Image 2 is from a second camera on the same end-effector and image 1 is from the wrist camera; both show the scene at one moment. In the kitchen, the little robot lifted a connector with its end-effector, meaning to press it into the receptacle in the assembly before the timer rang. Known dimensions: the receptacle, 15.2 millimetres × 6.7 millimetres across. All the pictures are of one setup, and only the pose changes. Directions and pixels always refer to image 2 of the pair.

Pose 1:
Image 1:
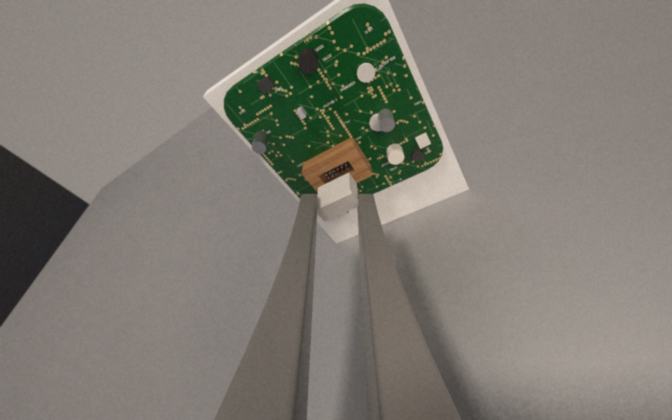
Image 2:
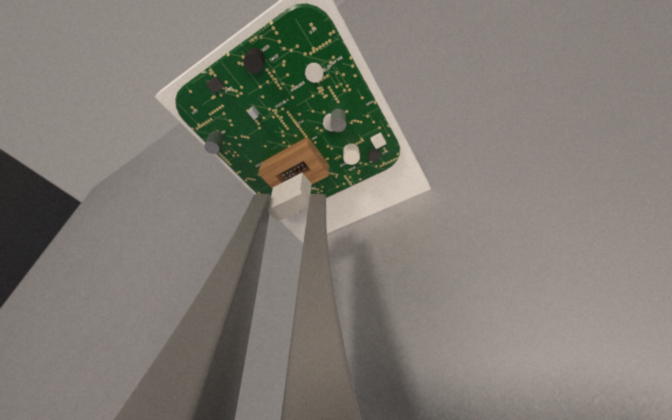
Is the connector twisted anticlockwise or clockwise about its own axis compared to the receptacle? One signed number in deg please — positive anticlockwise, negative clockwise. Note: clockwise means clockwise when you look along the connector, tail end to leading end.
0.0
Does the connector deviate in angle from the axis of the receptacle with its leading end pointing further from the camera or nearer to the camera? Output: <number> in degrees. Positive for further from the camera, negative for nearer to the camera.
+0.2
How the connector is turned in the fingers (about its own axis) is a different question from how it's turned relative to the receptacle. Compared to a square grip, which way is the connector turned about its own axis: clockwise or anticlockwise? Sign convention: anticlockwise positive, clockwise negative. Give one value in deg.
+31.1
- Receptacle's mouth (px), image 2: (293, 173)
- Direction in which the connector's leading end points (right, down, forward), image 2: [-0.01, -0.68, 0.74]

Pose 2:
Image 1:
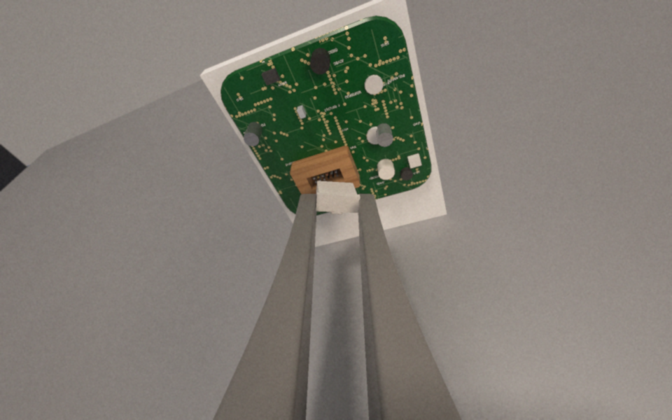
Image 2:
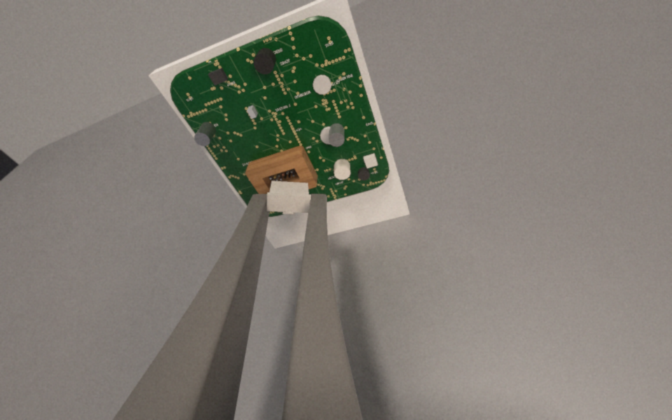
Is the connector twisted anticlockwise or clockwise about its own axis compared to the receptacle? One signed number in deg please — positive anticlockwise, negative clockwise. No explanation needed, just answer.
-26.7
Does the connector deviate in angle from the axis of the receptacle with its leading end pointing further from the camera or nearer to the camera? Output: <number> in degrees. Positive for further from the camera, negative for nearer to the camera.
+15.2
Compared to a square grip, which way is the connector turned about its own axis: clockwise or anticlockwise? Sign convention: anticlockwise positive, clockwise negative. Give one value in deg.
-6.1
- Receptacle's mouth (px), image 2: (281, 179)
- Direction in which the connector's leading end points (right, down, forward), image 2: [-0.10, -0.46, 0.88]

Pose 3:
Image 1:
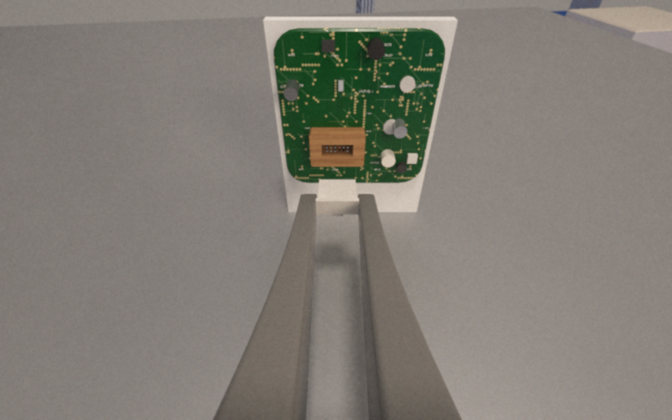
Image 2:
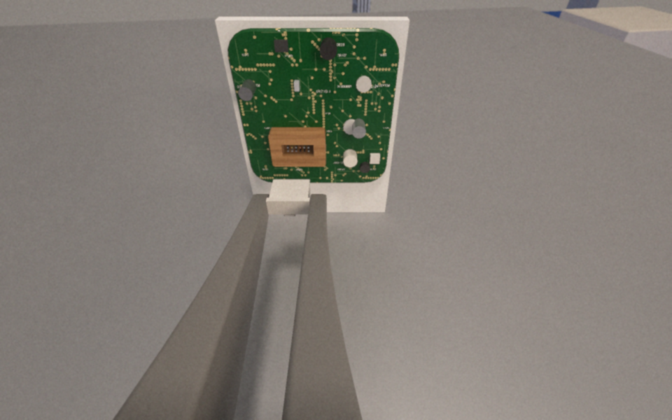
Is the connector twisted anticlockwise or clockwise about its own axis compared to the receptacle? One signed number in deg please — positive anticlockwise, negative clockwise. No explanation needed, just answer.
0.0
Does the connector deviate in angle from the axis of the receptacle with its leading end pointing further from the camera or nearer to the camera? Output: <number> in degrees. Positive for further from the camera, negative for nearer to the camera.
0.0
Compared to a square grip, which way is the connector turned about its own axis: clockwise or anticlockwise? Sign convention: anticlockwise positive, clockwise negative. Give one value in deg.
0.0
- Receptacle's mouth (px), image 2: (297, 151)
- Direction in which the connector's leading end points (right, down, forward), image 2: [0.00, -0.67, 0.74]

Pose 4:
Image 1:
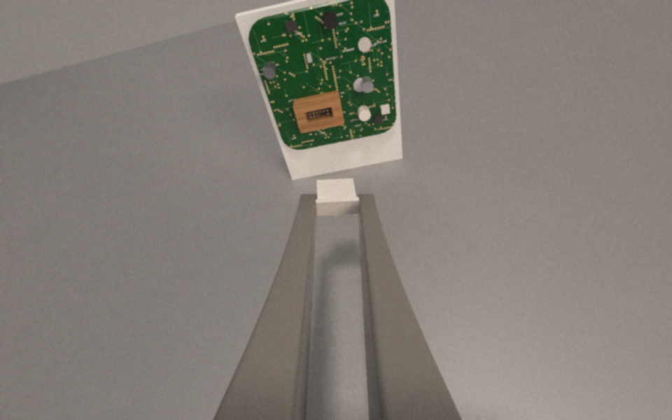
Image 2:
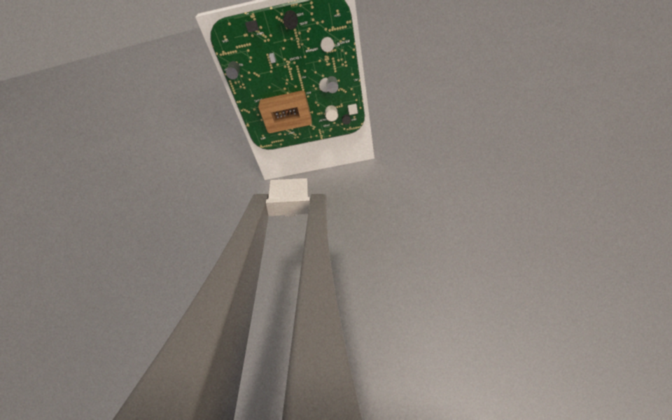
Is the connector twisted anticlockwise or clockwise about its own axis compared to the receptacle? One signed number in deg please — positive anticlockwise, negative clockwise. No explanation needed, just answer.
-10.3
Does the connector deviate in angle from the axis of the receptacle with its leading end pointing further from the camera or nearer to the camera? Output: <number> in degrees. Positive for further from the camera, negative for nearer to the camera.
0.0
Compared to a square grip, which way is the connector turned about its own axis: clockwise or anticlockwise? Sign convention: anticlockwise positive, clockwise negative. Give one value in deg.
-0.1
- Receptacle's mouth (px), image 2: (285, 115)
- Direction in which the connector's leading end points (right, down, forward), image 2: [-0.08, -0.69, 0.72]
